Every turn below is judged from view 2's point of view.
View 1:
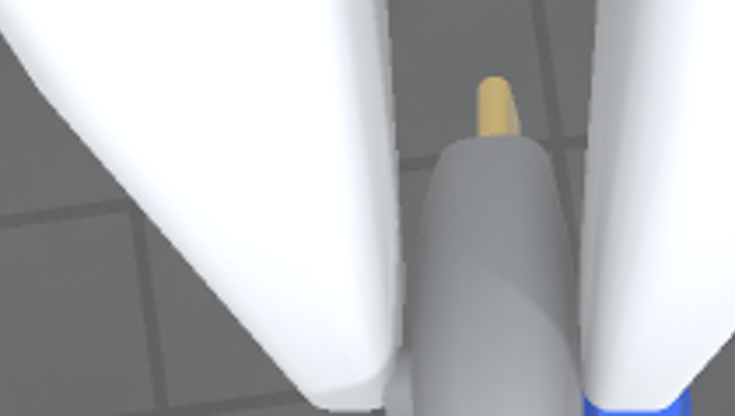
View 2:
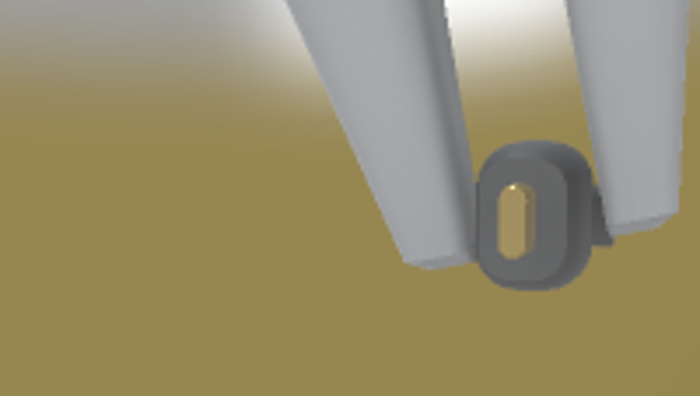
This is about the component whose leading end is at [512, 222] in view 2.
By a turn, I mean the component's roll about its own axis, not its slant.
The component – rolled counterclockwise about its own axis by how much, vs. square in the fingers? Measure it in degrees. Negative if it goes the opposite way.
-11
